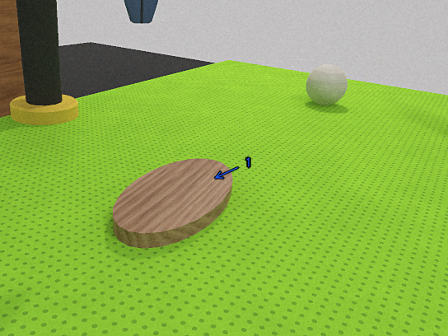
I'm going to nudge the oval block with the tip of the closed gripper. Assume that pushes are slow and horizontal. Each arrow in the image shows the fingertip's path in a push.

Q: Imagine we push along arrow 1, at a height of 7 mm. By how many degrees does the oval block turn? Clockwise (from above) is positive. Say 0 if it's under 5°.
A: 0
